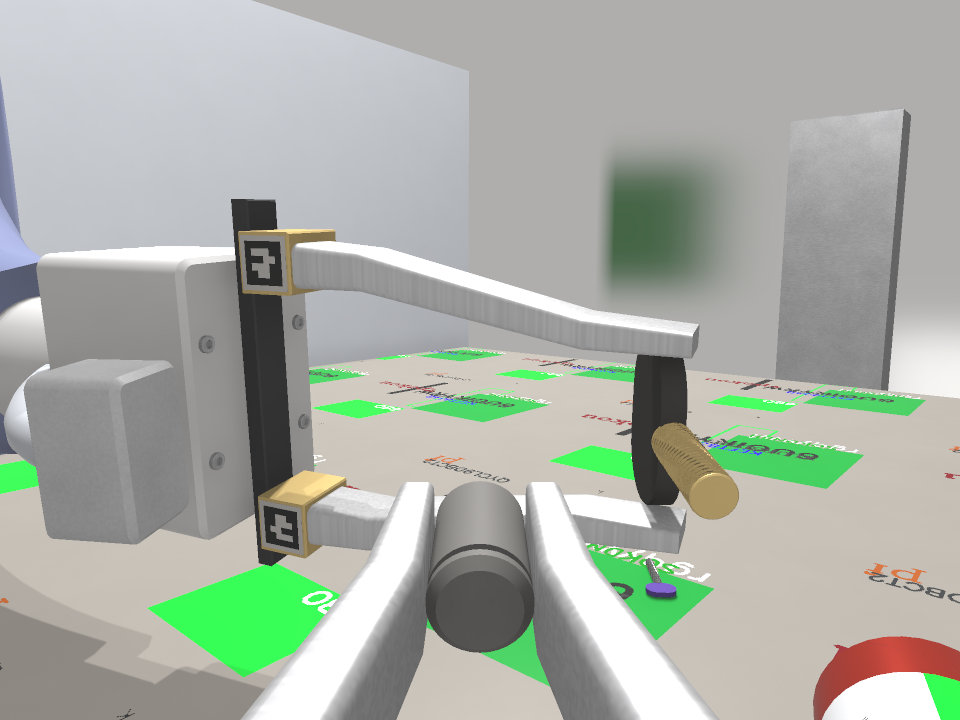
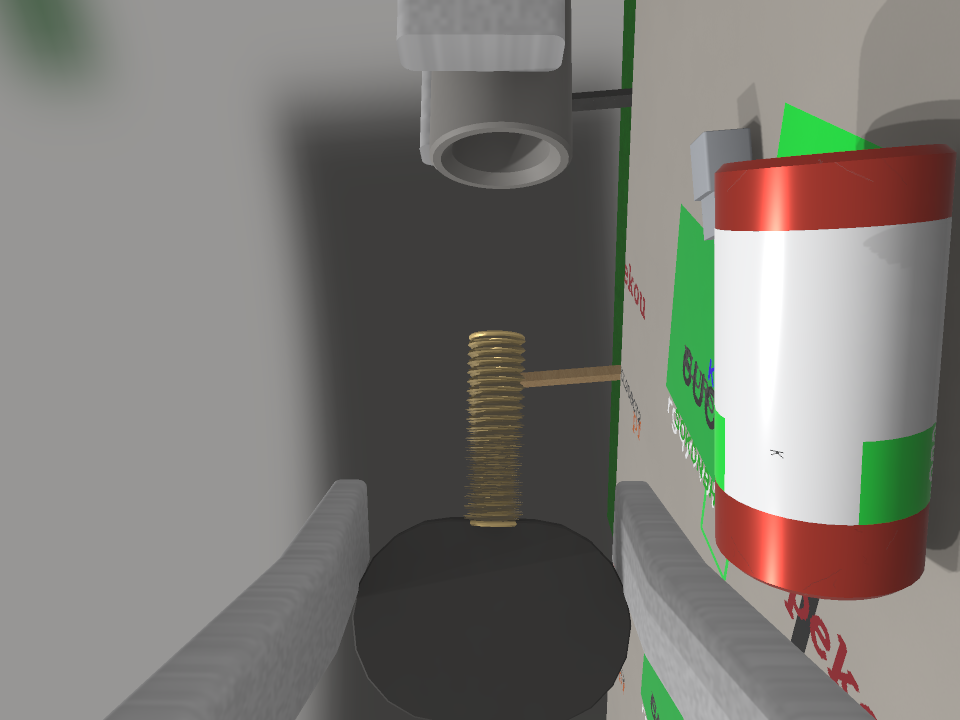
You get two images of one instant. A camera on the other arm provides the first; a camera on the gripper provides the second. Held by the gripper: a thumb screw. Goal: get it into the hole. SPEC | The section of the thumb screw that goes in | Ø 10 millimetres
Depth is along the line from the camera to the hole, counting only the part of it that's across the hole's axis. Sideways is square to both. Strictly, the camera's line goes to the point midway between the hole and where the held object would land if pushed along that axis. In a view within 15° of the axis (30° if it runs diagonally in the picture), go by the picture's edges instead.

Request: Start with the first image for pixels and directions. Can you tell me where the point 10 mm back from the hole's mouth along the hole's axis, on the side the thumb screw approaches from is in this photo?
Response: [480, 497]

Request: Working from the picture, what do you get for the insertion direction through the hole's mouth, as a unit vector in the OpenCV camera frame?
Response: [0.00, 0.22, -0.97]

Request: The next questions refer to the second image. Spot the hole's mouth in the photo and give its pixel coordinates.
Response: [500, 161]

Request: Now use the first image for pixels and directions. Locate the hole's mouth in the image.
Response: [480, 520]

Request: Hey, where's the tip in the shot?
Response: [714, 497]

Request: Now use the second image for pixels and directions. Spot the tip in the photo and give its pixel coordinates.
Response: [496, 335]

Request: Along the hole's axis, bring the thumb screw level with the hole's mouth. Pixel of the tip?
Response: [497, 278]

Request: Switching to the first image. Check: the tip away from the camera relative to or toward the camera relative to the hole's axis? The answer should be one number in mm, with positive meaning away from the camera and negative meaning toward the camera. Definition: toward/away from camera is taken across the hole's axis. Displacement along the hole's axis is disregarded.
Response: 17.2

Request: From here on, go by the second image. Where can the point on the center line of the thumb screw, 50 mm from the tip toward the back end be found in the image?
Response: [490, 643]

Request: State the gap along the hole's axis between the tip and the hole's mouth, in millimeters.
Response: 10.1 mm

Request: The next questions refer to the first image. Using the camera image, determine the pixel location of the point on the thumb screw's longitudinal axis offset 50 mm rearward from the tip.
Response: [652, 416]

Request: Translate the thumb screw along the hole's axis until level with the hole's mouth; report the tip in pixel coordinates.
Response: [733, 521]

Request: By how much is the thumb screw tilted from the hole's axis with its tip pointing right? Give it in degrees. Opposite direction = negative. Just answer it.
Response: -1

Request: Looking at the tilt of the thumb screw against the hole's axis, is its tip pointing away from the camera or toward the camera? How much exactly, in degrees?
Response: 0°

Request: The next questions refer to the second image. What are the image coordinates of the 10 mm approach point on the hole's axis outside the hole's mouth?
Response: [499, 249]

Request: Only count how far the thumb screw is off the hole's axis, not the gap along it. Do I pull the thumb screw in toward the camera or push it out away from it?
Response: Pull it in toward the camera, 45.3 mm.

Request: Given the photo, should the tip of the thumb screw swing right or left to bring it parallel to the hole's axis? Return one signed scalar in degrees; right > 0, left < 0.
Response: -1

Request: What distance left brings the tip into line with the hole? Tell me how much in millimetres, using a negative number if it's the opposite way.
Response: -0.3

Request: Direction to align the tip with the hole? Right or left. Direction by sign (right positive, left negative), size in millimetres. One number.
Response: 0.3
